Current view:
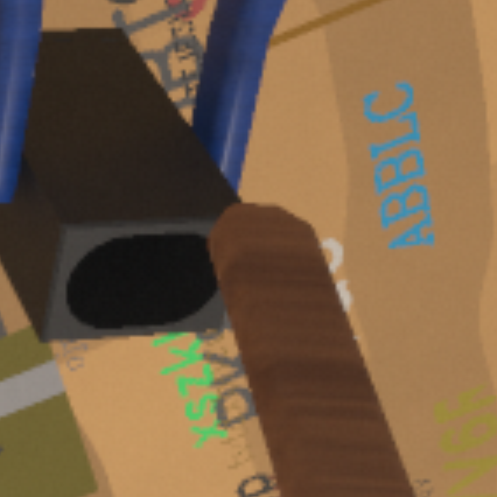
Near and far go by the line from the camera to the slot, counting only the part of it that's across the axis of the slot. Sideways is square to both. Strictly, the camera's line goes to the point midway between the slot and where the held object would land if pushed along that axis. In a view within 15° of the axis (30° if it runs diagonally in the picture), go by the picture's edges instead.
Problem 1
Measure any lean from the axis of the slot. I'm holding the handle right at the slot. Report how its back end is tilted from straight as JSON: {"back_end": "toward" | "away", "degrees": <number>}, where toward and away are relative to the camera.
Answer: {"back_end": "toward", "degrees": 8}
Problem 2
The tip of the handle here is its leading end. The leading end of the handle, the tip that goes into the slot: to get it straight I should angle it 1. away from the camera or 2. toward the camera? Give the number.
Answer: 2
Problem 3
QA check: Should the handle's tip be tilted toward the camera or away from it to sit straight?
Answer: The tip should be tilted 8° toward the camera.
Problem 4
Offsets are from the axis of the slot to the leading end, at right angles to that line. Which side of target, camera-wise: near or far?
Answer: Near.
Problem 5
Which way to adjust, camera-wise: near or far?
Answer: Far.
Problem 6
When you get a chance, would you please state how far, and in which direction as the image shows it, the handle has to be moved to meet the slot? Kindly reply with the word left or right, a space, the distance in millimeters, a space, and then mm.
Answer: left 12 mm
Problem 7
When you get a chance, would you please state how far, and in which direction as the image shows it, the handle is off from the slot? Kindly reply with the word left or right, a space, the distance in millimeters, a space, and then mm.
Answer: right 12 mm
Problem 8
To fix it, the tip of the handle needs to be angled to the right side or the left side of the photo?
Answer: It needs to be angled to the left side.
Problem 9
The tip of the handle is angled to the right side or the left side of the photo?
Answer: It is angled to the right side.
